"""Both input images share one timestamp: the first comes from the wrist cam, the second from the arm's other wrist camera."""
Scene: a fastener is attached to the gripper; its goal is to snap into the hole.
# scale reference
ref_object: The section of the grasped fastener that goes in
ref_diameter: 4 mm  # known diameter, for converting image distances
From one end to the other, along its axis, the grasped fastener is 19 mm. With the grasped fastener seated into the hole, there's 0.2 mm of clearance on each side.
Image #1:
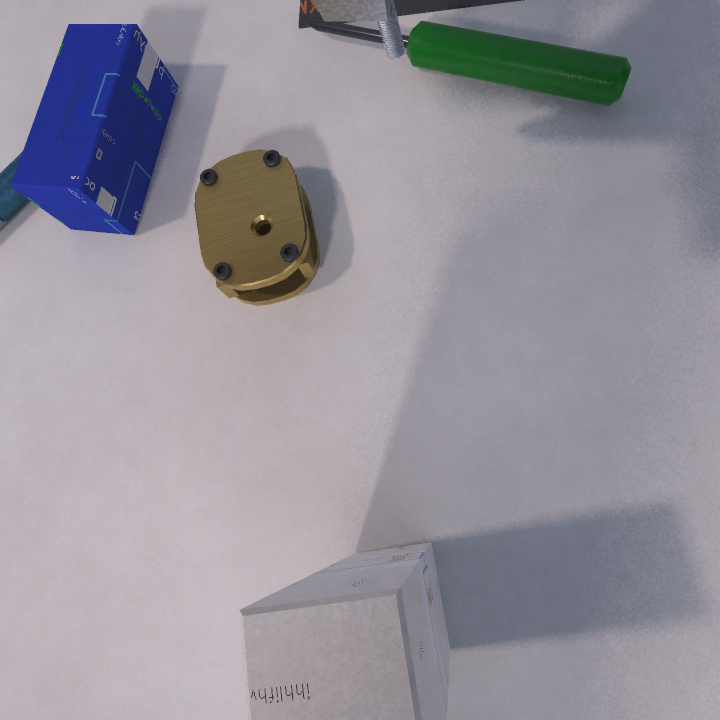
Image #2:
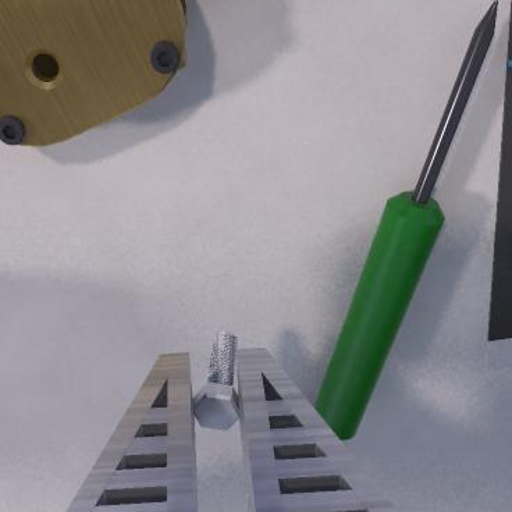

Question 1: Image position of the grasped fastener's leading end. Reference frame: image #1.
[395, 52]
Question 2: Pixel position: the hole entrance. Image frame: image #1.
[261, 225]
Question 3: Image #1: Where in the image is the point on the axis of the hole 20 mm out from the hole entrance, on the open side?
[231, 182]
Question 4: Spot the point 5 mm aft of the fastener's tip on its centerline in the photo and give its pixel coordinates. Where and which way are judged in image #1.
[391, 34]
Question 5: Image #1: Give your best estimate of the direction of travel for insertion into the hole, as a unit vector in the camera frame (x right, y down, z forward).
[0.17, 0.25, 0.95]
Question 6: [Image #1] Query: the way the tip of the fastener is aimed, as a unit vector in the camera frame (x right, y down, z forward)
[0.25, 0.17, 0.95]
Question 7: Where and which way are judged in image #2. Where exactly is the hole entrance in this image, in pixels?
[44, 69]
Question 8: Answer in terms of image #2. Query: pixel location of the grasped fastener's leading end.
[225, 341]
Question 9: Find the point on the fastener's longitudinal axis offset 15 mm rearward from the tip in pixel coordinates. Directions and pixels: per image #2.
[218, 396]
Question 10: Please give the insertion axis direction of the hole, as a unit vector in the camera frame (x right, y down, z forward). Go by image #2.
[-0.01, -0.64, 0.77]
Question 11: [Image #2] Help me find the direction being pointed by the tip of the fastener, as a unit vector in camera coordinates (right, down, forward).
[0.09, -0.60, 0.80]
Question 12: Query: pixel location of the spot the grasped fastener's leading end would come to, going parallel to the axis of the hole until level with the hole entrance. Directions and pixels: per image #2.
[222, 254]
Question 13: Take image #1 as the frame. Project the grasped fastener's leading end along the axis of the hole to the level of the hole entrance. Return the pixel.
[407, 138]
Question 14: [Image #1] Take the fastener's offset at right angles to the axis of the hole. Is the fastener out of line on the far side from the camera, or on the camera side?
On the far side from the camera, 7.6 mm.
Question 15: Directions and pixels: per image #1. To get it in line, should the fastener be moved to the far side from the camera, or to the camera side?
To the camera side, 7.6 mm.
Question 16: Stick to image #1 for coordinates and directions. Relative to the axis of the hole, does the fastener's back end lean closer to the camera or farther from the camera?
closer
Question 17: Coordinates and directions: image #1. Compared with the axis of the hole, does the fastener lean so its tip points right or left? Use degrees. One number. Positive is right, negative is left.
6
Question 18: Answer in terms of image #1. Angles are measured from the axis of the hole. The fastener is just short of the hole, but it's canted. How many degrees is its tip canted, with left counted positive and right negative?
-6°
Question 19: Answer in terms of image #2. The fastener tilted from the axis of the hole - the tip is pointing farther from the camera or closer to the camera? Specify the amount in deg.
farther, 2°
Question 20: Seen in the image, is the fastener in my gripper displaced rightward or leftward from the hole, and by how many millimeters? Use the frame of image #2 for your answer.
Rightward, 35.1 mm
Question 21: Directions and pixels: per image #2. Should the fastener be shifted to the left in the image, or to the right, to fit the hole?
It should be shifted to the left.
